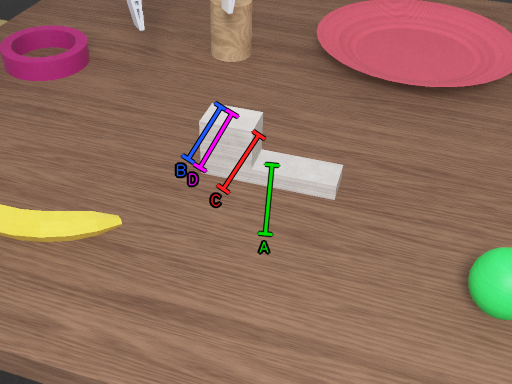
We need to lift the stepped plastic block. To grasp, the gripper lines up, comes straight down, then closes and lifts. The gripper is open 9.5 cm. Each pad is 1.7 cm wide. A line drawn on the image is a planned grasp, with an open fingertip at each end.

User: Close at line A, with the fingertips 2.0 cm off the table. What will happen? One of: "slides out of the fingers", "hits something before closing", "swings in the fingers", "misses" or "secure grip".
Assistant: misses

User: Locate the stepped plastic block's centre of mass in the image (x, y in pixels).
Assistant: (251, 152)
